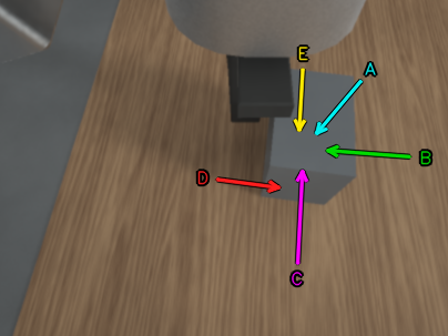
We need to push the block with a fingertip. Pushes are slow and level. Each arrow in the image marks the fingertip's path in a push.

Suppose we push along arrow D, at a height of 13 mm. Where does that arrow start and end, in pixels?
From (217, 179) to (278, 187)

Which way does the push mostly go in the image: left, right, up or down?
right

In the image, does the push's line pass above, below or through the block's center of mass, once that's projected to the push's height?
Below it

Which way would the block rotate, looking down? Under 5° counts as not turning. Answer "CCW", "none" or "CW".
CCW
